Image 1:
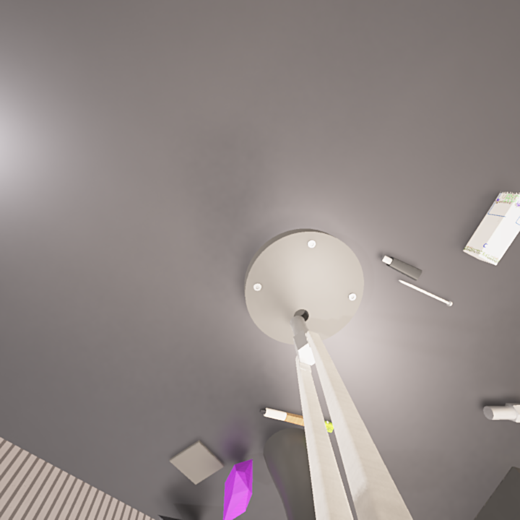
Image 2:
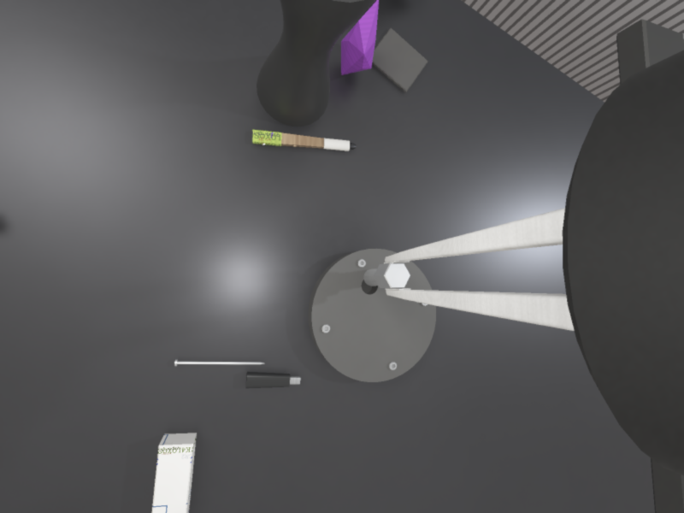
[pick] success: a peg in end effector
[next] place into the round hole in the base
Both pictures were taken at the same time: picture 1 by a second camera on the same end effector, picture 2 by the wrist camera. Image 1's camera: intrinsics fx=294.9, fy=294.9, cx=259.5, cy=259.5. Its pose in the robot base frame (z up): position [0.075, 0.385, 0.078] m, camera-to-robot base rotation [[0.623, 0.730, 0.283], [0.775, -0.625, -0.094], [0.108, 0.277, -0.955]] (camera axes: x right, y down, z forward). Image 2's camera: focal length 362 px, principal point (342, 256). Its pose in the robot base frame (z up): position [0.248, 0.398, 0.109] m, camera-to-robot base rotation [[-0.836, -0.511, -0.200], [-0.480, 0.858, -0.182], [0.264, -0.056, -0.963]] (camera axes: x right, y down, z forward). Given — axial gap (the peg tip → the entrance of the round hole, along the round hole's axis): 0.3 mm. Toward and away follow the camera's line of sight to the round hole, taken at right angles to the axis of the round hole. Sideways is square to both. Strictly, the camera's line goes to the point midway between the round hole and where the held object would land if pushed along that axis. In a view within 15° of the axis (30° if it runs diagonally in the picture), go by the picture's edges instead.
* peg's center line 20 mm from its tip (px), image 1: (303, 338)
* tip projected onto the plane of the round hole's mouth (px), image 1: (297, 322)
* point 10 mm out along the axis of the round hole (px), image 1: (305, 323)
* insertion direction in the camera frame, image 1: [-0.11, -0.28, 0.95]

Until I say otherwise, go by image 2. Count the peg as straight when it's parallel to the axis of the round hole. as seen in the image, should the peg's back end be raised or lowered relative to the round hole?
it should be lowered.

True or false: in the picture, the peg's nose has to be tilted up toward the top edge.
True

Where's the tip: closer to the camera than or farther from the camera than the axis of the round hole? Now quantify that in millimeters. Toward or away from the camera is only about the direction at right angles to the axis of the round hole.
0.9 mm farther
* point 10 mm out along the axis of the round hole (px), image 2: (375, 286)

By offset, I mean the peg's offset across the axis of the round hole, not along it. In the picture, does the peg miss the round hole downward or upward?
It misses upward in the picture.

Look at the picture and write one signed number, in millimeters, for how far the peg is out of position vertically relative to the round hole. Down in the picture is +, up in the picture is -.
-5.1 mm
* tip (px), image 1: (297, 322)
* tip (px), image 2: (371, 277)
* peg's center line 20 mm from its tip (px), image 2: (384, 276)
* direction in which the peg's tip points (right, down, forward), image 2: [-0.29, 0.09, 0.95]
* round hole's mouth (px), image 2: (369, 285)
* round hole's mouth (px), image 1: (301, 316)
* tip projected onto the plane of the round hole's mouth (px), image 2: (371, 277)

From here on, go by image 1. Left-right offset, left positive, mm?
4.5 mm

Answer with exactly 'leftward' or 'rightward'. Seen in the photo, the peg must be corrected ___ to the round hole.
rightward
